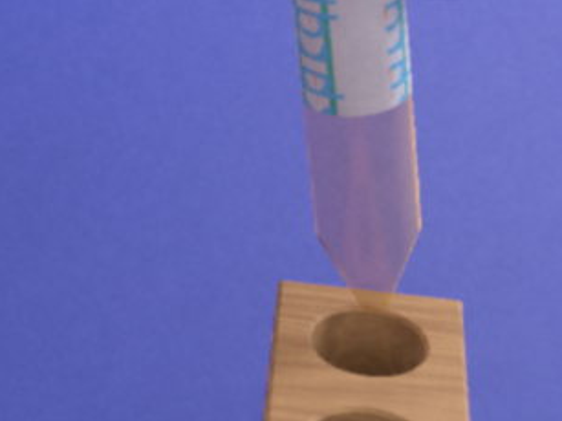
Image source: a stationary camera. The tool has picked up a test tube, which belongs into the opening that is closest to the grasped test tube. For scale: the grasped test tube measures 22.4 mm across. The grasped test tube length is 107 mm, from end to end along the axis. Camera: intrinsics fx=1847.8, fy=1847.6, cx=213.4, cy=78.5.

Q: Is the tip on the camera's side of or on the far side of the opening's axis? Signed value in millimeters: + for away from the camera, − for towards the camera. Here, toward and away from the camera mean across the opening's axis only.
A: 3.2
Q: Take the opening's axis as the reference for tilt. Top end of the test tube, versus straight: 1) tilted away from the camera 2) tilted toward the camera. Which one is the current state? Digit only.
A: 2
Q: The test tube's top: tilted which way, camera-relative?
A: Toward the camera.
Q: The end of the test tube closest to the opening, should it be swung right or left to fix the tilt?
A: It should be swung left.
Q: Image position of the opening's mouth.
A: (368, 340)
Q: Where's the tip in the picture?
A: (375, 305)
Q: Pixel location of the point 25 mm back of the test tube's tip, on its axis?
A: (366, 207)
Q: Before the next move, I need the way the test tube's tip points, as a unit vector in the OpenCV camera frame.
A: [0.11, 0.88, 0.45]
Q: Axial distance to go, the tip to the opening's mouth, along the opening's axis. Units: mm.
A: 7.1 mm
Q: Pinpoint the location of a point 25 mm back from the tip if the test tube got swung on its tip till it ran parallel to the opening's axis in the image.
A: (389, 207)
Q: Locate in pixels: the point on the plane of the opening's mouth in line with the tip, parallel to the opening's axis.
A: (371, 332)
